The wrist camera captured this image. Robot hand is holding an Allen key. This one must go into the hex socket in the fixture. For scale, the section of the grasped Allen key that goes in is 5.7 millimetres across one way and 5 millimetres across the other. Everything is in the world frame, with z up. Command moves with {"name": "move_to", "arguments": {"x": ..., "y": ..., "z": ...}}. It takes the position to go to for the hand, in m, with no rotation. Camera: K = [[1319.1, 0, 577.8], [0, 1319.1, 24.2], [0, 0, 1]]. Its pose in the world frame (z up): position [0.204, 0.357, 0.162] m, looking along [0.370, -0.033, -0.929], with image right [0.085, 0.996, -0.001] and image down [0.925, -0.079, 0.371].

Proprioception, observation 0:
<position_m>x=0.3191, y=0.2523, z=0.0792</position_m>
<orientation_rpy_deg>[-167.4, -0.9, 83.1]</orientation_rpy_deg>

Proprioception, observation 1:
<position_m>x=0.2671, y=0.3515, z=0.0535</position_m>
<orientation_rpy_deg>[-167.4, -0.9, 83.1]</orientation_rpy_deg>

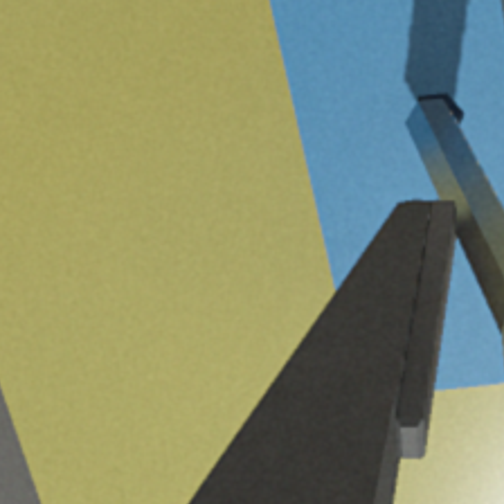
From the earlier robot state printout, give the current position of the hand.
x=0.2671, y=0.3515, z=0.0535
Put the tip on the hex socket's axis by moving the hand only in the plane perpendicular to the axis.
{"name": "move_to", "arguments": {"x": 0.2677, "y": 0.3521, "z": 0.0535}}
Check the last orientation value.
[-167.4, -0.9, 83.1]
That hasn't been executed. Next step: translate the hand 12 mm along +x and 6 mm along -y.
{"name": "move_to", "arguments": {"x": 0.2791, "y": 0.3455, "z": 0.0535}}
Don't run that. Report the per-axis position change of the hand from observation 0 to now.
x=-0.0520, y=0.0992, z=-0.0257
